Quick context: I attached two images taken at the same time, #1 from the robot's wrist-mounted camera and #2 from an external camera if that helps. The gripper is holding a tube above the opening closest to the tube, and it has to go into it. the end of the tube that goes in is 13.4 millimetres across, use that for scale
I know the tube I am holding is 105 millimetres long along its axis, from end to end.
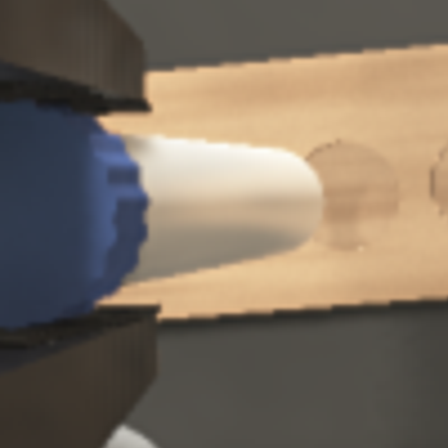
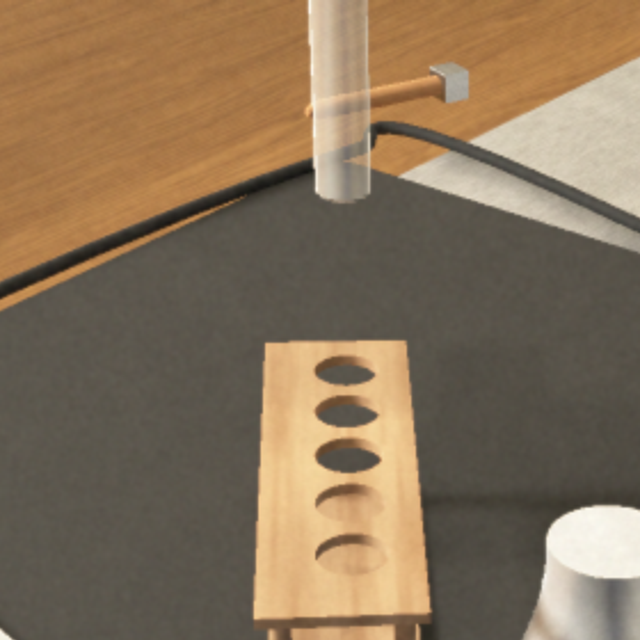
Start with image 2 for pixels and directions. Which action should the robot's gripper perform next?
It's lined up and straight, so slide it straight in.
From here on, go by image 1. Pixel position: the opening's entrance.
[345, 196]
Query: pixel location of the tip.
[272, 202]
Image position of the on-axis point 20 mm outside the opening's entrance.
[325, 197]
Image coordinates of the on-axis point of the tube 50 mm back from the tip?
[180, 207]
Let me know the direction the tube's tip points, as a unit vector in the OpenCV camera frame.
[0.13, 0.00, 0.99]
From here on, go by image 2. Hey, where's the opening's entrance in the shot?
[347, 411]
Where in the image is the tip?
[343, 192]
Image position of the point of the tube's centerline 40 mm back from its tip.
[338, 32]
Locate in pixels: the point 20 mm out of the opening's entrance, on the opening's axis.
[345, 343]
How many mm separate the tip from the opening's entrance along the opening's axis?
61.5 mm
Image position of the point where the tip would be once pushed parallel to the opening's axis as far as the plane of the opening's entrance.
[349, 411]
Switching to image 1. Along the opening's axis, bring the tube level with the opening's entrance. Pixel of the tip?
[344, 199]
